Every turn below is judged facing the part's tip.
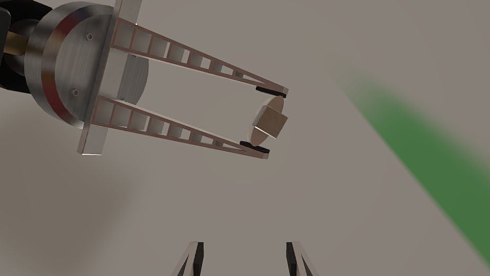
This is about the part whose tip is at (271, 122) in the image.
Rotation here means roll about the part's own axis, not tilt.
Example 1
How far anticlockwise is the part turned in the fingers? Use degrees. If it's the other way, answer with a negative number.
-13.6
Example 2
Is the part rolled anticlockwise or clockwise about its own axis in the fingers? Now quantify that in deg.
clockwise, 13.6°
